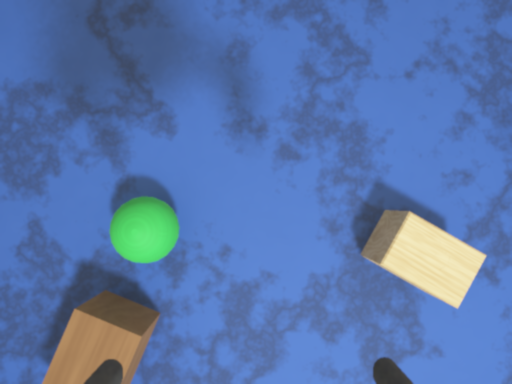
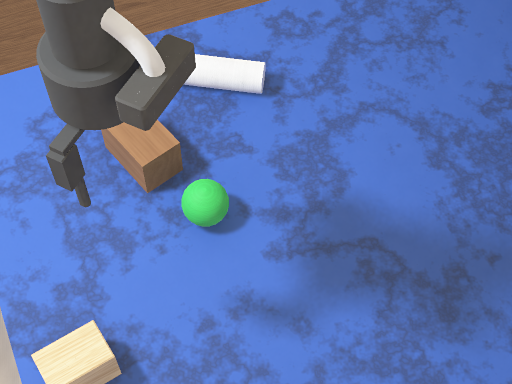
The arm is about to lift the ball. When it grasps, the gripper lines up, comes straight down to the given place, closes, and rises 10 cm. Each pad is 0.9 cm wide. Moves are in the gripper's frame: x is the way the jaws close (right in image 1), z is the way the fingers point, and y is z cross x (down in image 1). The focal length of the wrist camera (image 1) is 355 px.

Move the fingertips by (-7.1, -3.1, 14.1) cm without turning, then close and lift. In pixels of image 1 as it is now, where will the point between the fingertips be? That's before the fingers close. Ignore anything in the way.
(149, 235)

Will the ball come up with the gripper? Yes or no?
Yes
